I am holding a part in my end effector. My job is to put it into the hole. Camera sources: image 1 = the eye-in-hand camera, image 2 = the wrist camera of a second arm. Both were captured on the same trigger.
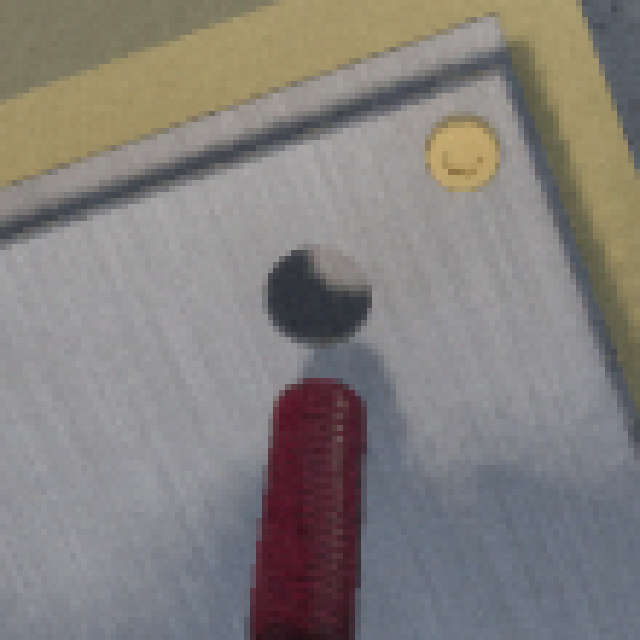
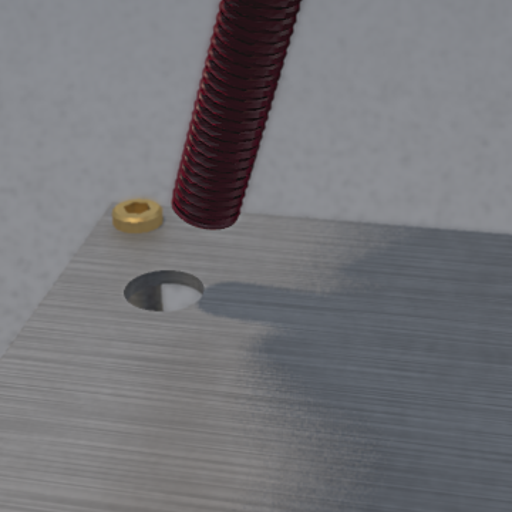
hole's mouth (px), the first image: (318, 297)
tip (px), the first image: (320, 412)
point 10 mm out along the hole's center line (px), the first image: (310, 338)
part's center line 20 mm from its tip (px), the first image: (305, 590)
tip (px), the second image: (204, 209)
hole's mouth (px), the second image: (164, 290)
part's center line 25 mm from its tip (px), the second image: (259, 8)
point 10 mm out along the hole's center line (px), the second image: (158, 213)
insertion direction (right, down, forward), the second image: [0.02, 0.86, 0.51]
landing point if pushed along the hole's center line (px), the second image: (208, 300)
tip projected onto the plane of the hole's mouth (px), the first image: (328, 360)

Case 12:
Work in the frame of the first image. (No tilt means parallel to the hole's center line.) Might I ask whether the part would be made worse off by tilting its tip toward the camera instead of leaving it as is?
Yes

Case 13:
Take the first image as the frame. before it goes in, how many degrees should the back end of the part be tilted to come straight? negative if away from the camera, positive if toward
+18°

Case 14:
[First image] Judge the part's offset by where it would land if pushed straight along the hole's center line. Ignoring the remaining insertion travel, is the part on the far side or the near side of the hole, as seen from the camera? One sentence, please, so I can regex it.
It is on the far side.

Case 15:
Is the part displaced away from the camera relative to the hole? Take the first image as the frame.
Yes

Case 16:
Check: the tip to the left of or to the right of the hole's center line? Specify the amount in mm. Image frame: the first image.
right, 1.8 mm

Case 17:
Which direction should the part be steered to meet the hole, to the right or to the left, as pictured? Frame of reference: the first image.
It should be steered to the left.
